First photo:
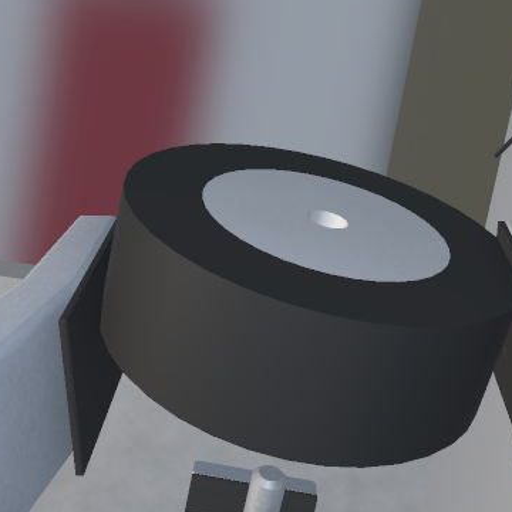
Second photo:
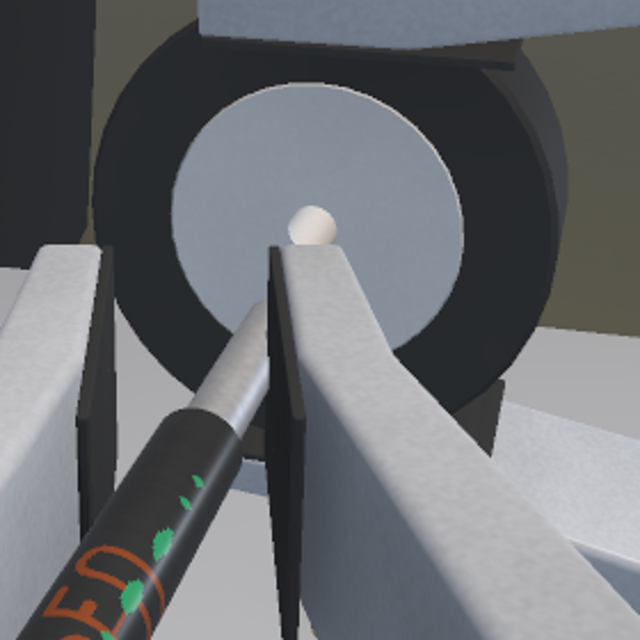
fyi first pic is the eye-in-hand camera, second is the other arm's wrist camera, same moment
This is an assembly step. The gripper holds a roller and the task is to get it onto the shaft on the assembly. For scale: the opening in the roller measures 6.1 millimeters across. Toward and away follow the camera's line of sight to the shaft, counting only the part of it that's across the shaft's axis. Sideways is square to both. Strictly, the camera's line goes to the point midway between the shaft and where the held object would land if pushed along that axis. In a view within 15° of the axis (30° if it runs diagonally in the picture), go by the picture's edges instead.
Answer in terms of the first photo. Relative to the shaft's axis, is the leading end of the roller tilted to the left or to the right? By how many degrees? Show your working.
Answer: Leading end at (292, 343)
20 mm back along its center line: (325, 226)
If it were straight, that would be at (320, 225)
The difference has a component of 5.4 px to the right
At about 6.9 px/mm, that's 5.4 / 6.9 = 0.8 mm
Its tail end leans asin(0.8 / 20) = 2° that way, so its leading end points to the left
Answer: 2° left

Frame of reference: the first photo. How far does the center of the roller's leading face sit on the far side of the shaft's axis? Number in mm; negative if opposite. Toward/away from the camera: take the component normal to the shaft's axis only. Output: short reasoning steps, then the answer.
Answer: The first photo: leading end at (292, 343), shaft at (270, 473)
The second photo: leading end at (312, 229), shaft at (275, 319)
Let g be the gap along the axis, d the offset away from the first photo's camera, and s the offset to the right in the first photo
s ≈ -1.5 mm
In the first photo it looks 19.3 mm out along the axis: 0.79 g + 0.62 d = 19.3
In the second photo it looks -1.7 mm across the axis (right is positive): -0.85 d + 0.53 s = -1.7
Solving: g = 23.6 mm, d = 1.1 mm
Answer: 1.1

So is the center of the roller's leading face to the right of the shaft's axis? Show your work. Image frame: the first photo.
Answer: Leading end at (292, 343), shaft at (270, 473)
Gap along the axis ≈ 23.6 mm
Pushed straight on, it lands at (262, 466)
Its miss has a component of 9.1 px to the left
Scale that way ≈ 6.15 px/mm
Offset = 9.1 / 6.15 = 1.5 mm
Answer: no

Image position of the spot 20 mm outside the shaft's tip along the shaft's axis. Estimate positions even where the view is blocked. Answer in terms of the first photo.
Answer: (295, 369)

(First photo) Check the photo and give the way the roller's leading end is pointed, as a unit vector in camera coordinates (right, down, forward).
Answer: [-0.25, 0.90, 0.36]

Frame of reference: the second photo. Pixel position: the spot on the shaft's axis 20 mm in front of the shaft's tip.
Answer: (315, 251)

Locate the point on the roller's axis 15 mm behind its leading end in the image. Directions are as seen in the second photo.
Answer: (337, 193)

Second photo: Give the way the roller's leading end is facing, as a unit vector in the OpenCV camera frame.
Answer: [-0.30, 0.32, -0.90]

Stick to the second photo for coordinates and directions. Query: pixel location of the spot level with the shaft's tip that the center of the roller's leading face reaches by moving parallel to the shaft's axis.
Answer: (264, 306)

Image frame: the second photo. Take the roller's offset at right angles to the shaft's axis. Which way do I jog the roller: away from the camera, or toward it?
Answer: away

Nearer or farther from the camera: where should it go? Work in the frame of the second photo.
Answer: farther
